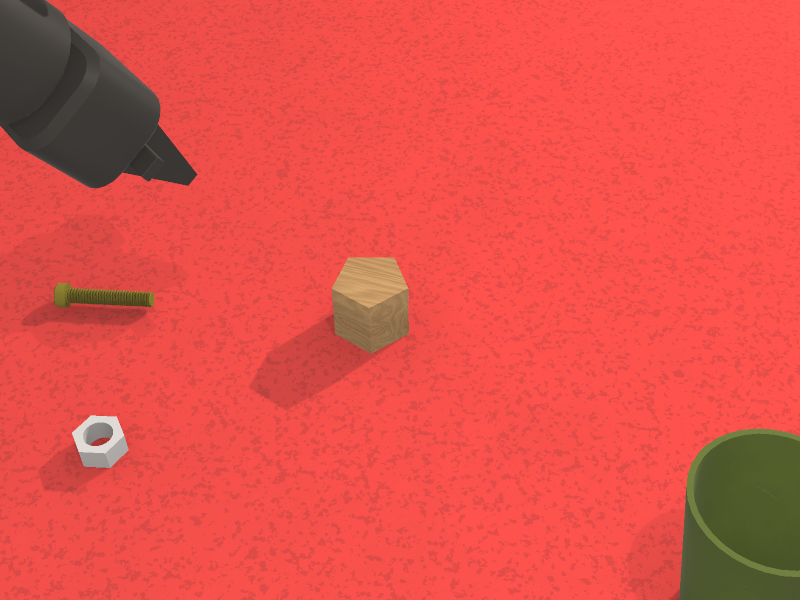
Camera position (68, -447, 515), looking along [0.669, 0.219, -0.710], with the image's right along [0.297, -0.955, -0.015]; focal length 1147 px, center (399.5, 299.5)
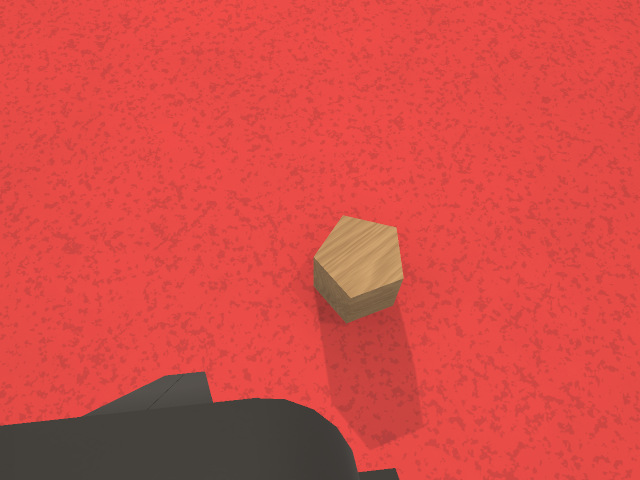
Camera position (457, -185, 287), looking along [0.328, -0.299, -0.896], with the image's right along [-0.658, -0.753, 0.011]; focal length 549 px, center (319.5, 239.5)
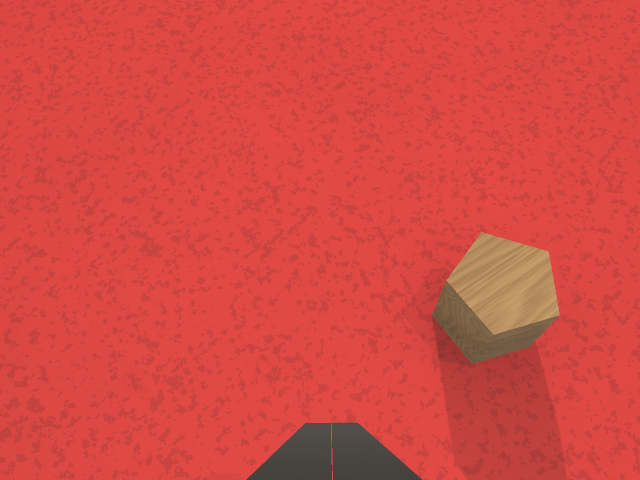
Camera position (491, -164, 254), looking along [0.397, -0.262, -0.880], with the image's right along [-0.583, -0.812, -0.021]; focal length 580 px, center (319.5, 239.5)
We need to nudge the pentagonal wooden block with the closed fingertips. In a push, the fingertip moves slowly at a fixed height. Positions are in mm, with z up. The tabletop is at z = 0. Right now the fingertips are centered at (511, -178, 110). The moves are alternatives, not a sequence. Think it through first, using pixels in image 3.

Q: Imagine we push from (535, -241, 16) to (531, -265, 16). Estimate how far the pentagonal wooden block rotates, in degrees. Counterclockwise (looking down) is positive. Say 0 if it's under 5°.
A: Center of mass: (493, 300)
Path: (417, 336) to (466, 314)
Looking along the push, its line passes 1 mm left of the center of mass.
That leaves almost no lever to turn it.
Answer: 0

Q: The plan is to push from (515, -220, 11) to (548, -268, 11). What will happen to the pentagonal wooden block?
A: Center of mass: (493, 300)
Path: (406, 408) to (441, 286)
Looking along the push, its line passes 23 mm left of the center of mass.
Pushing on the left turns it clockwise.
Answer: It slides, and turns clockwise by about 25° (seen from above).

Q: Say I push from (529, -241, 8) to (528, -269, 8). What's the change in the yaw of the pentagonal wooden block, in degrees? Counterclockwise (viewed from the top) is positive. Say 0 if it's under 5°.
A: Center of mass: (493, 300)
Path: (423, 355) to (472, 320)
The line of the push goes through the center of mass.
That leaves almost no lever to turn it.
Answer: 0

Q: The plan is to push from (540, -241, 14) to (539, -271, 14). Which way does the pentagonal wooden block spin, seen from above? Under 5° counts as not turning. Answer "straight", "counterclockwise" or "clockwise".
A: Center of mass: (493, 300)
Path: (408, 331) to (462, 294)
Looking along the push, its line passes 11 mm left of the center of mass.
Pushing on the left turns it clockwise.
Answer: clockwise

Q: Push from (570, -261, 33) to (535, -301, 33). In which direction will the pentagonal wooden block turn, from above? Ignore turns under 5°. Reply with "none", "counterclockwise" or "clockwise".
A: Center of mass: (493, 300)
Path: (404, 234) to (529, 244)
Looking along the push, its line passes 21 mm left of the center of mass.
Pushing on the left turns it clockwise.
Answer: clockwise

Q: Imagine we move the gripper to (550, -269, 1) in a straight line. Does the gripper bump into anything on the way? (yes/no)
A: Path of the gripper's tip: (331, 437) to (437, 289)
Height above the table: 110 mm to 1 mm
After 120 mm, a finger hits the pentagonal wooden block at (441, 295).
Answer: yes
